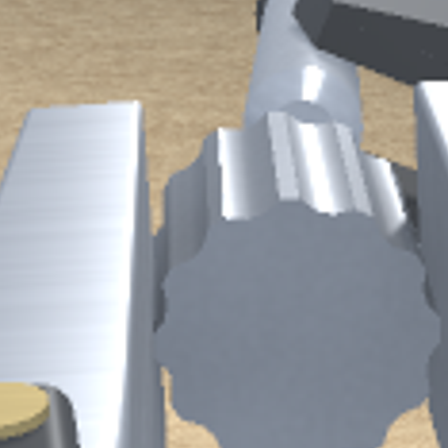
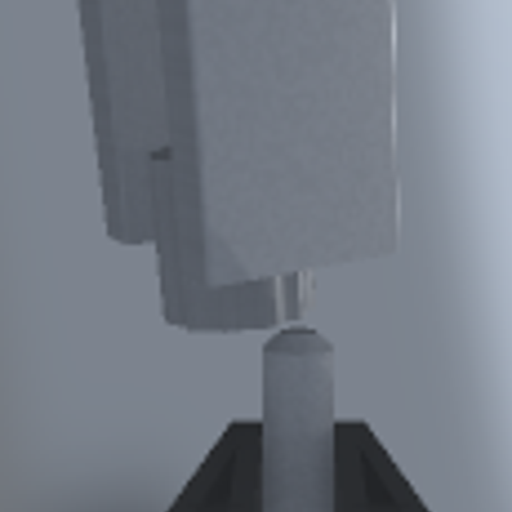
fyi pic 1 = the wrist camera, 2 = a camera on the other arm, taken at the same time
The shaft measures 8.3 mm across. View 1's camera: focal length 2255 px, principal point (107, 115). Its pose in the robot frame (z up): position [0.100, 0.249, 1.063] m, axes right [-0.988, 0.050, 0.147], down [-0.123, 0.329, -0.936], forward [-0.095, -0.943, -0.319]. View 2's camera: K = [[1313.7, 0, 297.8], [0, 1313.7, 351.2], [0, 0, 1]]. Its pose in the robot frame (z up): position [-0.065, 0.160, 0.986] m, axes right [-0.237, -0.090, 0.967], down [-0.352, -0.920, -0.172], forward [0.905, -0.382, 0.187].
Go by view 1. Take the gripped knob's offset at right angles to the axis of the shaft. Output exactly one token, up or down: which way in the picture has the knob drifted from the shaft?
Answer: down
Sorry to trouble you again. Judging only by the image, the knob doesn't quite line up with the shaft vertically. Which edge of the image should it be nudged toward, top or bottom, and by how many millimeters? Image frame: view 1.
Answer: Top, 6.6 mm
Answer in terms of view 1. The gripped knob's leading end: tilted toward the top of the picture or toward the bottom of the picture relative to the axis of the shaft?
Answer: Up
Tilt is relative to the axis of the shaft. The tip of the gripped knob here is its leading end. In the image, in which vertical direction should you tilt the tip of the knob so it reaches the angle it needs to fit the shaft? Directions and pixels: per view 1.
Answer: Down
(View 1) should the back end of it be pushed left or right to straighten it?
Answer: left
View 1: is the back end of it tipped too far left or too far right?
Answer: right
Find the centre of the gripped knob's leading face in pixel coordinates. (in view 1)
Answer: (282, 236)
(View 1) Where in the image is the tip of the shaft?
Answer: (302, 132)
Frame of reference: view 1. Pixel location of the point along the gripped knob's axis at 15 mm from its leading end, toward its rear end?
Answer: (294, 317)
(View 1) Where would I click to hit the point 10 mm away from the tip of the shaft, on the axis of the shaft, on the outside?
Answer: (300, 161)
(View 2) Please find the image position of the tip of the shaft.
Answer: (298, 331)
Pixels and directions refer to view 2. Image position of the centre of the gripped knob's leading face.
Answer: (239, 310)
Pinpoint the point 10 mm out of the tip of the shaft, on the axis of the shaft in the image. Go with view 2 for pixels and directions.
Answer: (298, 244)
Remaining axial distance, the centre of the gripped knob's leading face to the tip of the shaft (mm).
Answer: 2.6 mm
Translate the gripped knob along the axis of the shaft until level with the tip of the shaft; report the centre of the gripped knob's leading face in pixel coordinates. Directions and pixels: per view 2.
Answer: (240, 333)
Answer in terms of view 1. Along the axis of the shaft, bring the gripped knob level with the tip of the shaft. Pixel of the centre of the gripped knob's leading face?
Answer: (283, 227)
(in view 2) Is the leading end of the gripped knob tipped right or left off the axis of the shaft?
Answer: Right
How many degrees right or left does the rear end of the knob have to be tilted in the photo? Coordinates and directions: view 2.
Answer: 4° right.
